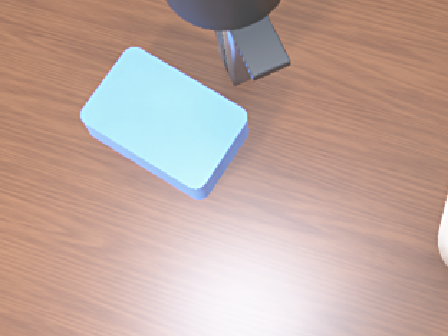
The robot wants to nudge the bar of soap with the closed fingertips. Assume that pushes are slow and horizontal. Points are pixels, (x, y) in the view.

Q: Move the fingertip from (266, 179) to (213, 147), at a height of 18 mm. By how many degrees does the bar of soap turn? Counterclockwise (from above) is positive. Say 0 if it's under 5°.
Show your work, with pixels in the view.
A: In the view, it goes mostly left.
The center of mass is at (166, 122).
The push's line passes through the center of mass.
Pushing left, through the center of mass, slides it with almost no turn.
Answer: 0
